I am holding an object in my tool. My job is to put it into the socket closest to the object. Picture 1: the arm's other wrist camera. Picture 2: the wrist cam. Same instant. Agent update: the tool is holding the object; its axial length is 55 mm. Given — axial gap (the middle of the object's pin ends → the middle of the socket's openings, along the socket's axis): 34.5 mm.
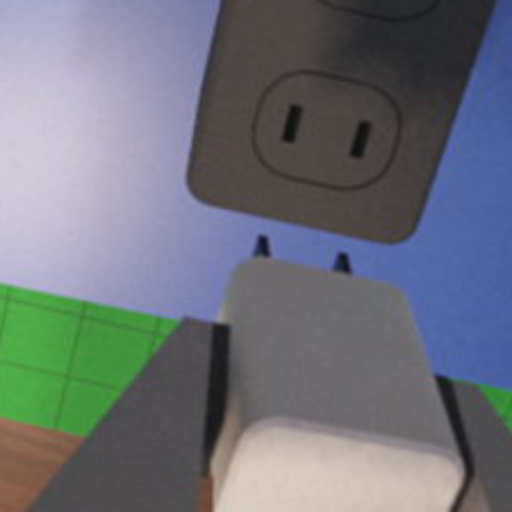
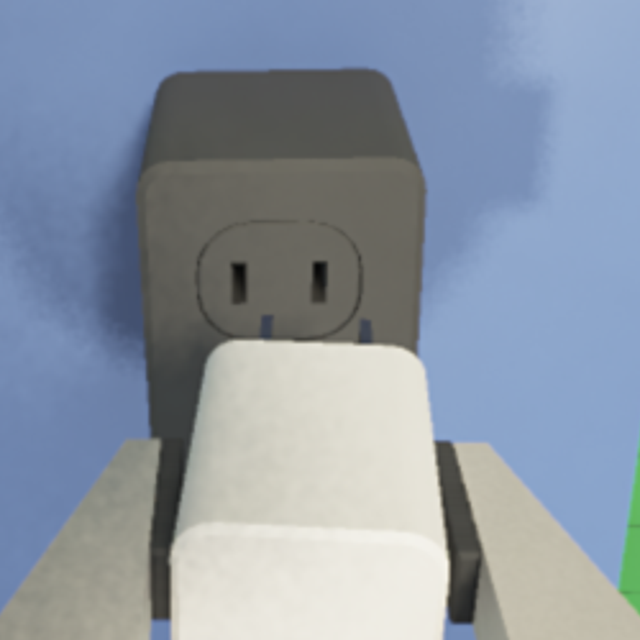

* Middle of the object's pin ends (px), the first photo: (297, 260)
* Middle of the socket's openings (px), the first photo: (326, 131)
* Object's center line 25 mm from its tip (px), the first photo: (313, 351)
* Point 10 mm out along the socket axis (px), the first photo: (329, 153)
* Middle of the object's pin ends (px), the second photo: (315, 337)
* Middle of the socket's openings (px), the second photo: (279, 283)
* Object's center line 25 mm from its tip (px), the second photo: (312, 440)
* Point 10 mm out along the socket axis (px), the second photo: (280, 311)
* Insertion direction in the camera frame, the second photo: [0.01, -0.45, 0.89]
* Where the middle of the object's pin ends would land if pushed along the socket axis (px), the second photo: (304, 231)
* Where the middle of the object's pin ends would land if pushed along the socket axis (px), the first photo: (293, 170)

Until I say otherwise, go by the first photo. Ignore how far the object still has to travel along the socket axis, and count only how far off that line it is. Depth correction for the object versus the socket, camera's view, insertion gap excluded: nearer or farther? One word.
nearer

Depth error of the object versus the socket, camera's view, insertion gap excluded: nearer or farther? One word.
farther

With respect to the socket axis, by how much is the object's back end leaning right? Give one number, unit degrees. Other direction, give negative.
4

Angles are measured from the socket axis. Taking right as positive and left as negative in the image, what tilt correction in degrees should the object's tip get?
4°

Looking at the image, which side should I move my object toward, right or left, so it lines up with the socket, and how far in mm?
Right, 6.6 mm

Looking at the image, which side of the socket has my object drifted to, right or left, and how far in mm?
Left, 6.6 mm

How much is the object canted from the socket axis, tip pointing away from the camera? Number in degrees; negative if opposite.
-1

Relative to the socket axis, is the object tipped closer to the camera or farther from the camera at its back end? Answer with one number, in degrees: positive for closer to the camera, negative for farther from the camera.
-1

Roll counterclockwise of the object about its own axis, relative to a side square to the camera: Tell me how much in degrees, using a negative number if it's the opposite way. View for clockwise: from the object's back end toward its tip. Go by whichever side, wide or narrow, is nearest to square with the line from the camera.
-25

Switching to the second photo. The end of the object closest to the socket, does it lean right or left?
It leans right.

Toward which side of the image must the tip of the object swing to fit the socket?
Left
